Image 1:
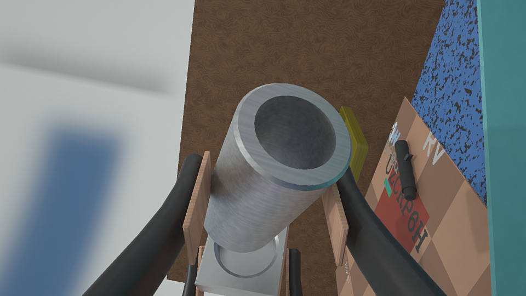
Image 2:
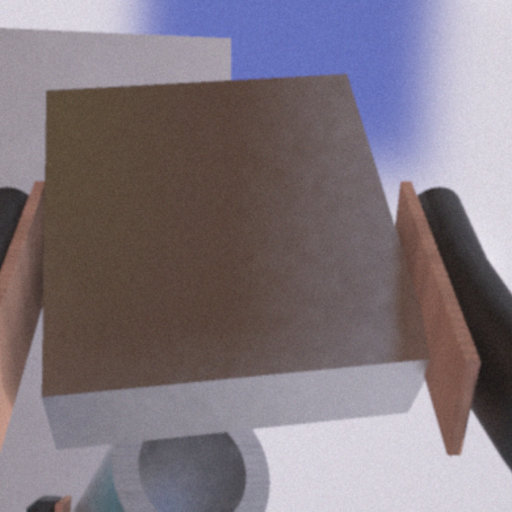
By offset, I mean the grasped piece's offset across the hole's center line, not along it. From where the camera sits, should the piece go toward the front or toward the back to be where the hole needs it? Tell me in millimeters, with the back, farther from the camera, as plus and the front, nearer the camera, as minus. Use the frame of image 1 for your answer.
+8.9 mm

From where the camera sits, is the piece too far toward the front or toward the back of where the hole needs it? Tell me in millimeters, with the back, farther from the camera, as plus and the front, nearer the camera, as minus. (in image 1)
-8.9 mm

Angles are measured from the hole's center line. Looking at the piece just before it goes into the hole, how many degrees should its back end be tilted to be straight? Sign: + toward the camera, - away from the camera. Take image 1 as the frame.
-7°

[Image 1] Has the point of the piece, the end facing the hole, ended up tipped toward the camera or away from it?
Away from it

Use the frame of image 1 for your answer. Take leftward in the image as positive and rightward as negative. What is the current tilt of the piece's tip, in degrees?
16°

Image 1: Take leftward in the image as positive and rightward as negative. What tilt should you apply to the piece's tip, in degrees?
-16°

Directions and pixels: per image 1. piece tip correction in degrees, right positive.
16
